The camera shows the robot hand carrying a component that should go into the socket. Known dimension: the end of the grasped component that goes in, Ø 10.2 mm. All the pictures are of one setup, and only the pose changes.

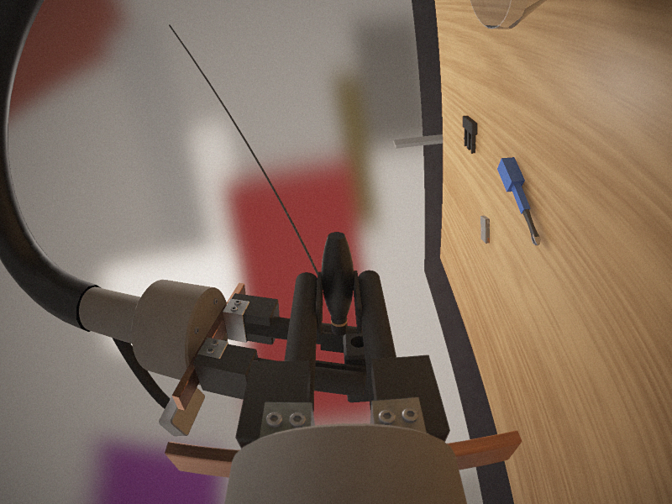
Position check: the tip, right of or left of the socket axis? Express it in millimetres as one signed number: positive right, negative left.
-12.4
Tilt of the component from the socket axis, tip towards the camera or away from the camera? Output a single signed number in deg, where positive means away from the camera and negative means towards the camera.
0.1
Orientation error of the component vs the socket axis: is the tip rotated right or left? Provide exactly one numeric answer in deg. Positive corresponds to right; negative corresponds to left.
-2.3
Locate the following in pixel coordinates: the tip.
[339, 330]

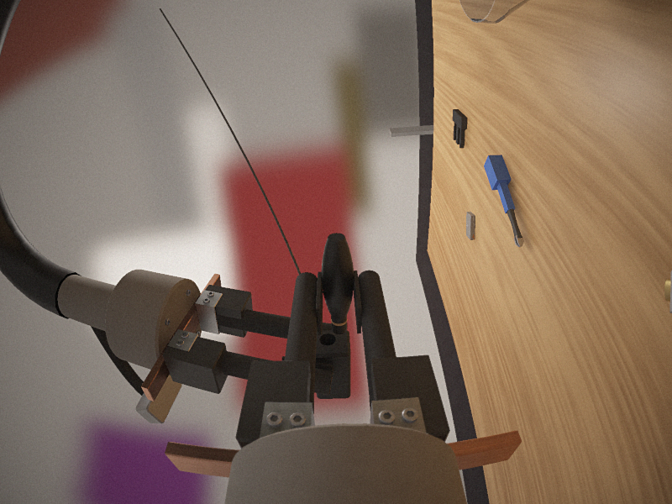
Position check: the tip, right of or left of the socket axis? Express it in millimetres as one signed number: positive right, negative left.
8.2
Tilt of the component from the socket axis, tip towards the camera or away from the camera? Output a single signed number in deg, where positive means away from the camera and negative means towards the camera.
0.0
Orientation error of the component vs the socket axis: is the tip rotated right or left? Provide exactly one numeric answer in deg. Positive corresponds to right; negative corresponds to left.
0.0
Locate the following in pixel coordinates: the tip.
[339, 329]

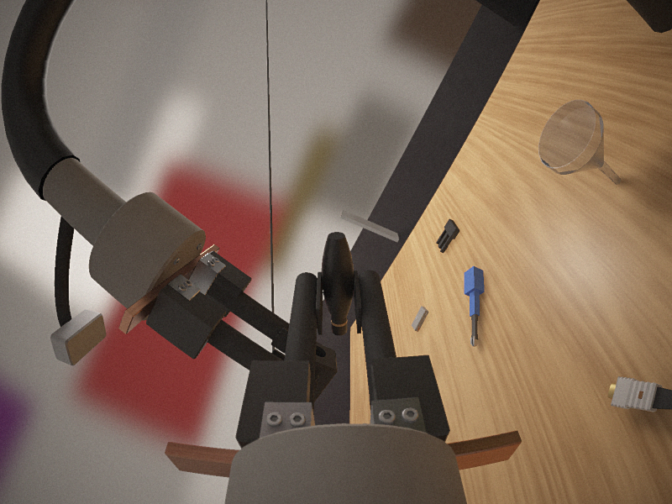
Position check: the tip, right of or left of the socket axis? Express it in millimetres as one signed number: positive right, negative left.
3.8
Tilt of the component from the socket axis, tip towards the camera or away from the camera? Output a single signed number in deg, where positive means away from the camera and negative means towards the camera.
20.7
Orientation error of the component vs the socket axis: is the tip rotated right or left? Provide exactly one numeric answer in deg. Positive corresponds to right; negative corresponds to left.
25.6
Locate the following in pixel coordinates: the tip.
[339, 330]
